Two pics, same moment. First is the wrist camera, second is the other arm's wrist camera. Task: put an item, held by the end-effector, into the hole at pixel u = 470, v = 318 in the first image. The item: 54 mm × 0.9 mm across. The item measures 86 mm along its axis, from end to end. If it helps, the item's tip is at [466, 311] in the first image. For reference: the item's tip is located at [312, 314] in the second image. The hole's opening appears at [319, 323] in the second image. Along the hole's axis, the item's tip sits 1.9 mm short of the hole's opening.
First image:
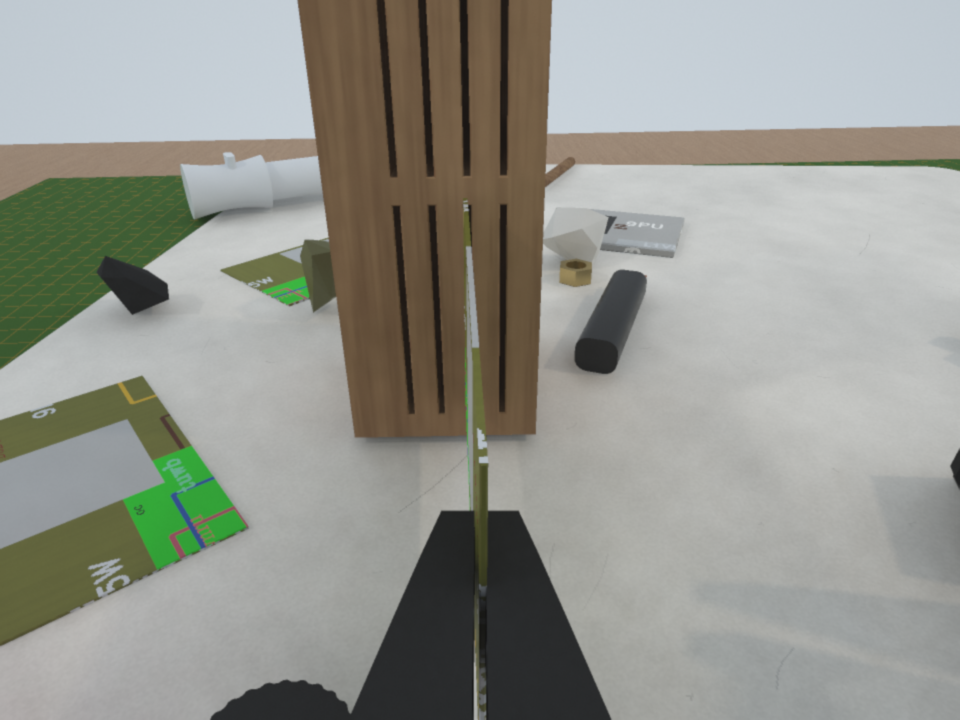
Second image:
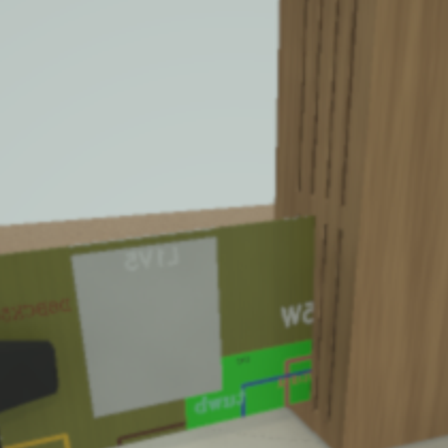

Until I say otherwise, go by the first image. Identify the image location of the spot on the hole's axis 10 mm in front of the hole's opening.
[470, 337]
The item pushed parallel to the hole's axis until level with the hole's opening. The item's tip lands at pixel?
[466, 307]
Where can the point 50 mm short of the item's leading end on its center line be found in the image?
[473, 446]
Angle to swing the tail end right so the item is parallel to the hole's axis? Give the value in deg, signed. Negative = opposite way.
-1
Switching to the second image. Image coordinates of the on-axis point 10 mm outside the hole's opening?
[287, 328]
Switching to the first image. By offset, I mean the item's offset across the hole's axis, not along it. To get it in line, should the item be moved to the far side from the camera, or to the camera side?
To the far side from the camera, 2.9 mm.
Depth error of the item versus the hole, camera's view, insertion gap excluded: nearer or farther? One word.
nearer
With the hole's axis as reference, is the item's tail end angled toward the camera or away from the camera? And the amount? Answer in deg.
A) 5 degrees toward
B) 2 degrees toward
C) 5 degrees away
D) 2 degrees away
D
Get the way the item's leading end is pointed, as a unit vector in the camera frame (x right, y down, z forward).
[-0.04, -0.52, 0.85]
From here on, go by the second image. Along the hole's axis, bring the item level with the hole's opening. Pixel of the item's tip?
[318, 313]
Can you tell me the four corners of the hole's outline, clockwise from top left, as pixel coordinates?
[323, 227], [326, 228], [316, 409], [313, 407]
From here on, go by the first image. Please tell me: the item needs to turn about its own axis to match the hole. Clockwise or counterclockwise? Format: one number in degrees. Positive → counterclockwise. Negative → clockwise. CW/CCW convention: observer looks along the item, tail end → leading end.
1
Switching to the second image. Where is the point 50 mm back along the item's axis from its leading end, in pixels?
[136, 346]
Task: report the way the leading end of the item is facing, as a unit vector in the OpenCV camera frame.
[0.92, -0.20, 0.34]
